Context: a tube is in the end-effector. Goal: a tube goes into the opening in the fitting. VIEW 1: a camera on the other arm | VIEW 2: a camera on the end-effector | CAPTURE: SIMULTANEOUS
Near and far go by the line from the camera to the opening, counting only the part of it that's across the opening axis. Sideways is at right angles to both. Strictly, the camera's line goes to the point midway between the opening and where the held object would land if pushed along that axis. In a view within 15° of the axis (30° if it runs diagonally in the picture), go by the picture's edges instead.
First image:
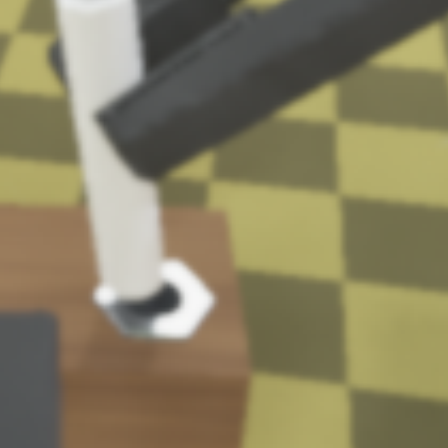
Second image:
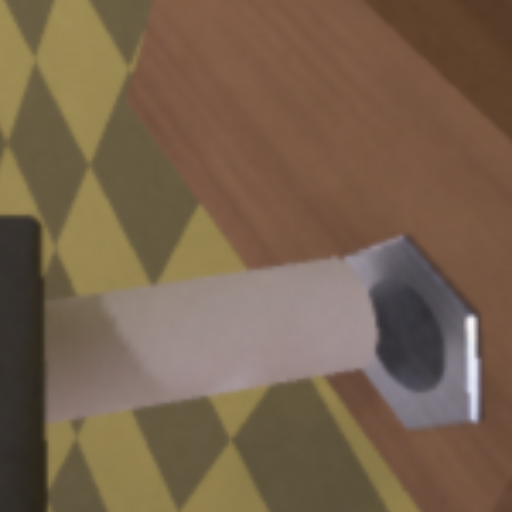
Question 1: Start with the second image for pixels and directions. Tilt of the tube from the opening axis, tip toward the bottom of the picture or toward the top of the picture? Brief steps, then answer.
Tip at (345, 312)
30 mm back along its center line: (88, 354)
If it were straight, that would be at (106, 376)
The difference has a component of 27.3 px toward the top of the picture
At about 10.54 px/mm, that's 27.3 / 10.54 = 2.6 mm
Its tail end leans asin(2.6 / 30) = 5° that way, so its tip points toward the bottom of the picture
=> Down
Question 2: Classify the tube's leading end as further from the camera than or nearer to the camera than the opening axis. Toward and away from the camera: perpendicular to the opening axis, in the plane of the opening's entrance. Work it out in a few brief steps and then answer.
The second image: tip at (345, 312), opening at (403, 334)
The first image: tip at (132, 275), opening at (153, 296)
Let g be the gap along the axis, d the offset away from the second image's camera, and s the offset downward in the second image
s ≈ -3.7 mm
In the second image it looks 4.9 mm out along the axis: 0.79 g + 0.62 d + 0.01 s = 4.9
In the first image it looks 3.7 mm out along the axis: 0.72 g - 0.63 d - 0.29 s = 3.7
Solving: g = 5.0 mm, d = 1.6 mm
=> Further
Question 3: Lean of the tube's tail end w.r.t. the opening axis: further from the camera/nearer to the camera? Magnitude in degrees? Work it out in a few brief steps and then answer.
Tip at (345, 312)
30 mm back along its center line: (88, 354)
If it were straight, that would be at (106, 376)
The difference has a component of 13.9 px further from the camera
At about 4.08 px/mm, that's 13.9 / 4.08 = 3.4 mm
Its tail end leans asin(3.4 / 30) = 7° that way, so its tip points nearer to the camera
=> Further, 7°
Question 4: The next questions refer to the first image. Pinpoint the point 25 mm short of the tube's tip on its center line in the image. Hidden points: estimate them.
(119, 175)
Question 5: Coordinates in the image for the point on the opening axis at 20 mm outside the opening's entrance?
(158, 215)
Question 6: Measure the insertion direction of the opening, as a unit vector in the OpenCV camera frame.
[0.03, 0.84, 0.55]
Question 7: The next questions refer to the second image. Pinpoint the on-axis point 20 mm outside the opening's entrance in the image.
(251, 377)
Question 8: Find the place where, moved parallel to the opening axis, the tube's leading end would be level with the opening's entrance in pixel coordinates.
(381, 302)
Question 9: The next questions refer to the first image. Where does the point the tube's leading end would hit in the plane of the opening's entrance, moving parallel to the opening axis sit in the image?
(132, 294)
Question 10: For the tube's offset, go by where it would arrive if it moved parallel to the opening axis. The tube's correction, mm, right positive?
4.1 mm
